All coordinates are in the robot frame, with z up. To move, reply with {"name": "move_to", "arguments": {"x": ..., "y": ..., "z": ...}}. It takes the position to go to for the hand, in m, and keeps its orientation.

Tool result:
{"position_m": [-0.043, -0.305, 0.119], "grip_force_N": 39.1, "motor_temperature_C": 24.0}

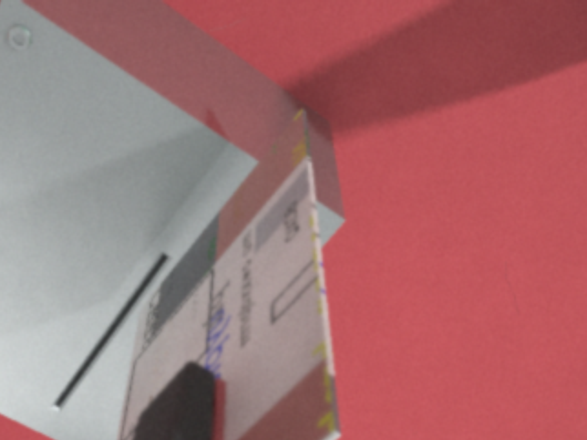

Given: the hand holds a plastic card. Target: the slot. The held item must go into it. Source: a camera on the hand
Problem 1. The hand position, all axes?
[-0.043, -0.305, 0.119]
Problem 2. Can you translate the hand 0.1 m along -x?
{"name": "move_to", "arguments": {"x": -0.143, "y": -0.305, "z": 0.119}}
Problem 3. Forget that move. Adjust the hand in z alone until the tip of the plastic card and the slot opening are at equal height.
{"name": "move_to", "arguments": {"x": -0.043, "y": -0.305, "z": 0.110}}
